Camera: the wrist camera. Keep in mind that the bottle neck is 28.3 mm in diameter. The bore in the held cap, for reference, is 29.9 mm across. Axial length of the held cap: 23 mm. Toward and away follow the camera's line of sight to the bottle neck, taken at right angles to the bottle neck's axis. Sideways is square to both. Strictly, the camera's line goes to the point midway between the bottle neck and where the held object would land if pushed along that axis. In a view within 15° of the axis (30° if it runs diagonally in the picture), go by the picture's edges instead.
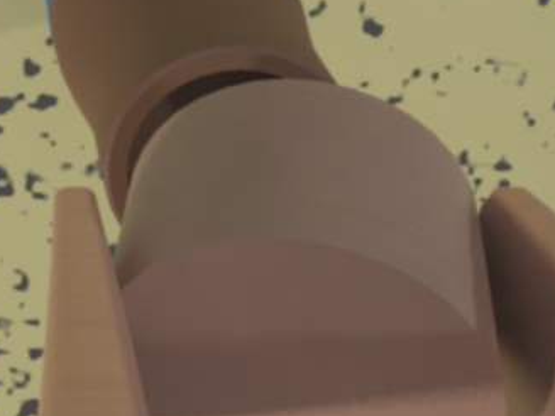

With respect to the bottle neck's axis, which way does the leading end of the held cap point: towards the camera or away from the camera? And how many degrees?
towards, 3 deg
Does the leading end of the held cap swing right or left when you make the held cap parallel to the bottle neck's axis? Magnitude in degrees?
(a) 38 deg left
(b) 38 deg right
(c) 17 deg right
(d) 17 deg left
d
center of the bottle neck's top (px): (234, 168)
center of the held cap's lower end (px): (297, 219)
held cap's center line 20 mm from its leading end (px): (290, 367)
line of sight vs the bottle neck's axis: 29 deg
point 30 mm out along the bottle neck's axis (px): (303, 332)
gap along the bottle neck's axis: 11 mm
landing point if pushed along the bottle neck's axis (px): (271, 165)
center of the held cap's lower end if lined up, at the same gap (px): (257, 222)
